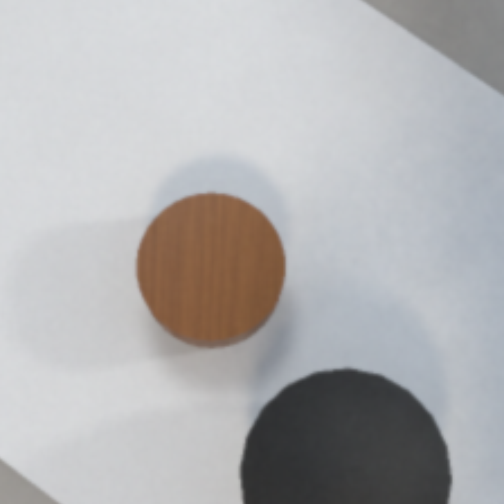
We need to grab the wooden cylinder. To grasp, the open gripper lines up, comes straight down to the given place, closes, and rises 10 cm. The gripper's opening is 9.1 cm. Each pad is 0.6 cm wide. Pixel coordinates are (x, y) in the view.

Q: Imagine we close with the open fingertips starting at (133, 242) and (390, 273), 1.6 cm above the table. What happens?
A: It's held firmly, and lifts cleanly.
